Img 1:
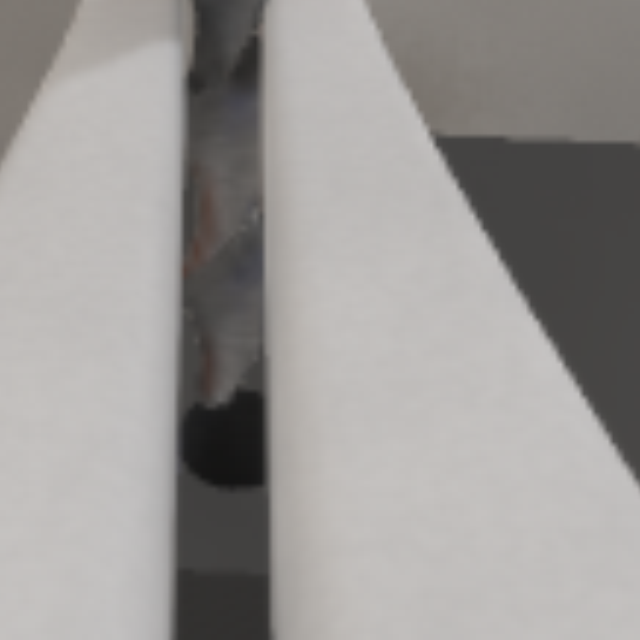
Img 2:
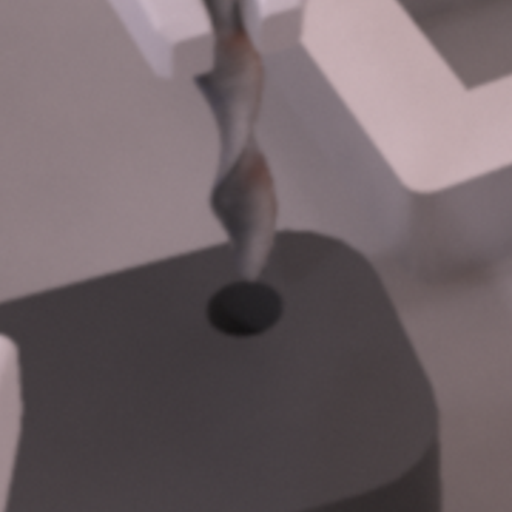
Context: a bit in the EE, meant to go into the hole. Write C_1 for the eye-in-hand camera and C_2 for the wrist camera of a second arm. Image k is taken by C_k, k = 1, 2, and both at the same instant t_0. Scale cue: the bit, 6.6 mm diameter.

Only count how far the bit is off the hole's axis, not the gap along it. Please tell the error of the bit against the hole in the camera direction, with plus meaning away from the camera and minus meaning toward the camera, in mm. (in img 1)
+0.6 mm
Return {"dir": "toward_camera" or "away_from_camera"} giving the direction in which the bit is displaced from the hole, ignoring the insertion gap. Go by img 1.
{"dir": "away_from_camera"}
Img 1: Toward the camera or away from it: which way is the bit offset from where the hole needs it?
Away
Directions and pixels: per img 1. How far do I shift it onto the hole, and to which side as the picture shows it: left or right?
1.0 mm to the right
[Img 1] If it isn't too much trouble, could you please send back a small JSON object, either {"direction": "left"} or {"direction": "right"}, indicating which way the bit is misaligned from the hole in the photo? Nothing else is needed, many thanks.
{"direction": "left"}
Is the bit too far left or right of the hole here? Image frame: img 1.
left
